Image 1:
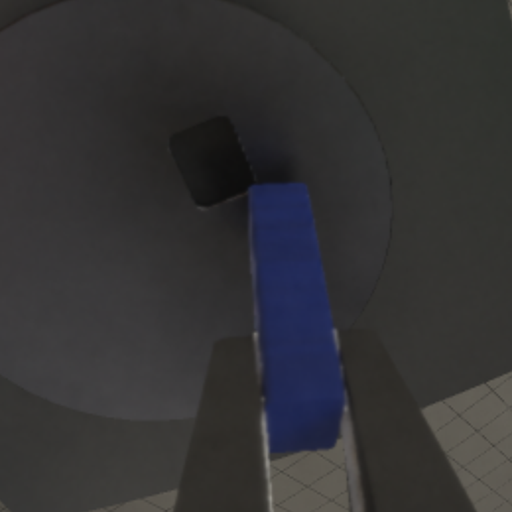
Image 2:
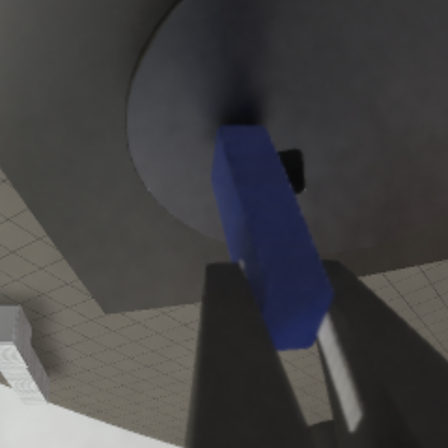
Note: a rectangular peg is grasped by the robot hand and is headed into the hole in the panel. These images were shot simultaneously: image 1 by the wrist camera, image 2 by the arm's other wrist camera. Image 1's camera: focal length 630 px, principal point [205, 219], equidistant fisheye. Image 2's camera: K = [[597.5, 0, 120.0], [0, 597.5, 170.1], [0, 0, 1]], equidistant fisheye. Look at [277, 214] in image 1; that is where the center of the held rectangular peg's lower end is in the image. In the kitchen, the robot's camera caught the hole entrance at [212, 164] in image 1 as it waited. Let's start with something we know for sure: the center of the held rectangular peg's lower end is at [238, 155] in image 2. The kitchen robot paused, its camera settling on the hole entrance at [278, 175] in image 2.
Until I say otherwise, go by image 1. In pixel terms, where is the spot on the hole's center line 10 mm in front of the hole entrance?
[216, 187]
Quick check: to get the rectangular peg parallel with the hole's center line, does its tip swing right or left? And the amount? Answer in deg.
Left, 5.9°
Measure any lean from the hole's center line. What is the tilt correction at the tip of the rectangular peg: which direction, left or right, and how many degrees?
Left, 5.9°
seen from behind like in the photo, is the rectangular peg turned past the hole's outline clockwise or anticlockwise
clockwise
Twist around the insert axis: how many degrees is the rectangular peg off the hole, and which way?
19.0°, clockwise
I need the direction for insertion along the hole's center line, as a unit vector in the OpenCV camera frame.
[-0.05, -0.48, 0.88]
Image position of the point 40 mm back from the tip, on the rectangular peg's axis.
[299, 398]
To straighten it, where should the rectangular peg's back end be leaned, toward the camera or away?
It should be leaned toward the camera.
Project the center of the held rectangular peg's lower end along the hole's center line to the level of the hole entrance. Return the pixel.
[274, 206]
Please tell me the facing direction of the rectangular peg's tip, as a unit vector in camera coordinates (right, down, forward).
[0.00, -0.66, 0.75]
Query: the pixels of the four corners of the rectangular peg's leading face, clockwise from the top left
[248, 185], [307, 182], [303, 241], [249, 244]
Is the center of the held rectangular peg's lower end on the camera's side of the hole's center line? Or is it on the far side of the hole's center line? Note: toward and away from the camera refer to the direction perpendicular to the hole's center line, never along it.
Far side
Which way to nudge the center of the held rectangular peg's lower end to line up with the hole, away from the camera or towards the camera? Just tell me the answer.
Towards
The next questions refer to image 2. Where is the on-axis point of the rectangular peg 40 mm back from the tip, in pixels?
[284, 299]
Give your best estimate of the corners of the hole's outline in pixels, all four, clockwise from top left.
[247, 158], [301, 148], [306, 192], [256, 201]
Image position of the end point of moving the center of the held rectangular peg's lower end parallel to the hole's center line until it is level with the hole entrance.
[236, 144]
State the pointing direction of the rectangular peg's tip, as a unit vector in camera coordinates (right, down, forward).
[-0.04, -0.60, 0.80]
